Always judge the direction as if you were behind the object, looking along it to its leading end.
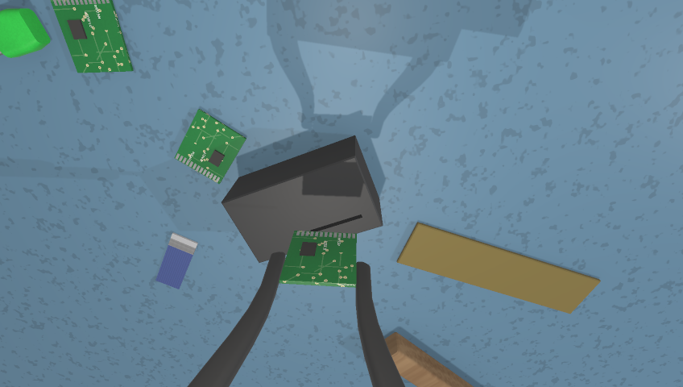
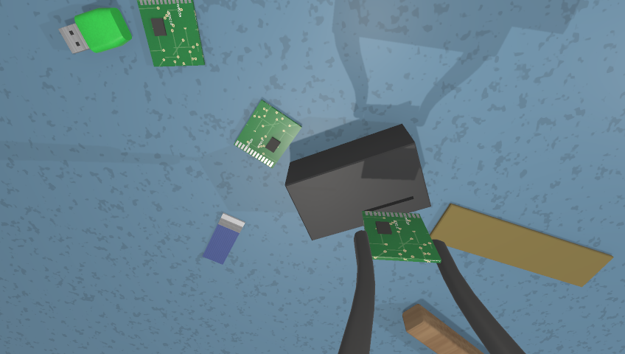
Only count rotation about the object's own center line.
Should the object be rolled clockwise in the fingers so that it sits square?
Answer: Yes
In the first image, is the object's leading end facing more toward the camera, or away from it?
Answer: Away
